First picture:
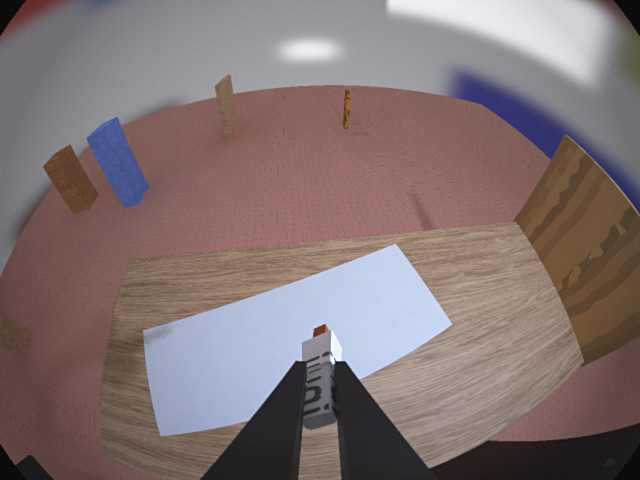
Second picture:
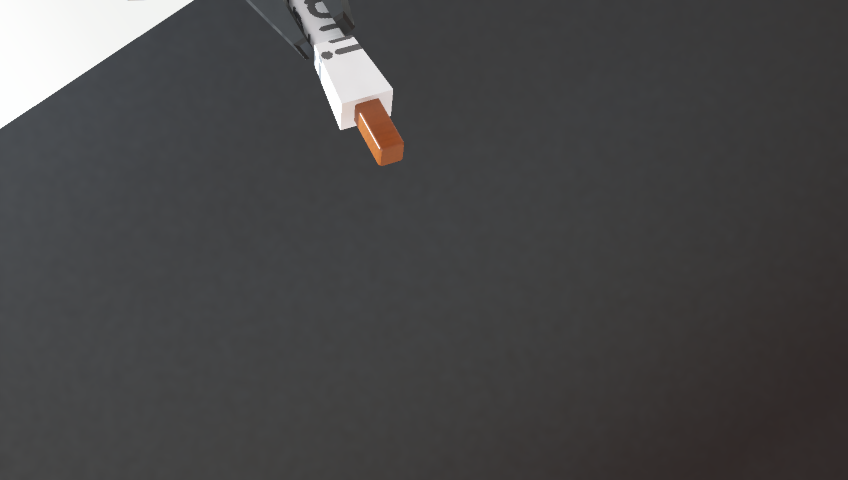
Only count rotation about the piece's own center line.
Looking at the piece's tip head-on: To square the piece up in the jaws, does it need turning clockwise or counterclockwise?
Counterclockwise
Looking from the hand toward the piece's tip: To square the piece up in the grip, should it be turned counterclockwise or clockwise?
Clockwise
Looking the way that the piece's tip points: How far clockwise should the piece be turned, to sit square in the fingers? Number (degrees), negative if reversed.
27
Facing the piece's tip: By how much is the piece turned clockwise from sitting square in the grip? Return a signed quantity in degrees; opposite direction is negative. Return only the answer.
27
